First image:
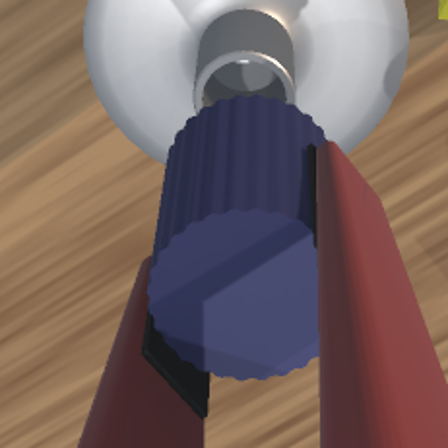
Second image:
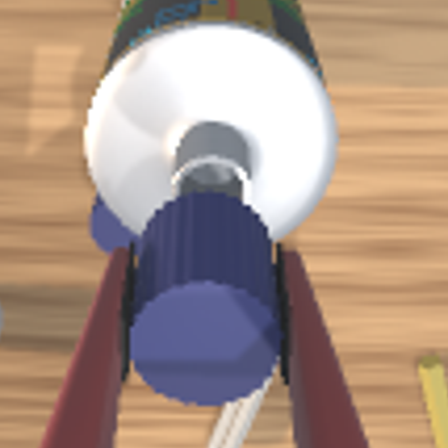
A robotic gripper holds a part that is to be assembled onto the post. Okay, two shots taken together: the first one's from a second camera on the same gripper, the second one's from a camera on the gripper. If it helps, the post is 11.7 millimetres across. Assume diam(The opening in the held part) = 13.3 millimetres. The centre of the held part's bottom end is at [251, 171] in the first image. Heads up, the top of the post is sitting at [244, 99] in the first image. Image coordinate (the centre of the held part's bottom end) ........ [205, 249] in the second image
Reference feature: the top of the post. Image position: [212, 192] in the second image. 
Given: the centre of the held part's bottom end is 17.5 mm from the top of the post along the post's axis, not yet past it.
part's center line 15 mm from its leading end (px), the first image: [249, 252]
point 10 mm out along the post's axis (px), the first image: [242, 139]
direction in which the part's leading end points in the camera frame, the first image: [-0.01, -0.37, 0.93]
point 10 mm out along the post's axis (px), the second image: [212, 225]
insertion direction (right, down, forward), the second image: [-0.01, -0.37, 0.93]
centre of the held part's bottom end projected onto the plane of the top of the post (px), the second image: [206, 190]
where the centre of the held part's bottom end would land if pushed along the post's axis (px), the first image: [252, 97]
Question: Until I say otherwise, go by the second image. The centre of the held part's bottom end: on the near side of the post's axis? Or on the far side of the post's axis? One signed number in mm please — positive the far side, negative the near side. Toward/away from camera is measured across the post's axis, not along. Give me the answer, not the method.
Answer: -0.4
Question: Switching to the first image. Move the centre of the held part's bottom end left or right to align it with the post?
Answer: left
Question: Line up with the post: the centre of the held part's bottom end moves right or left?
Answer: left
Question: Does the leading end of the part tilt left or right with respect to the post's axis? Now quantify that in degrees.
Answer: 0°
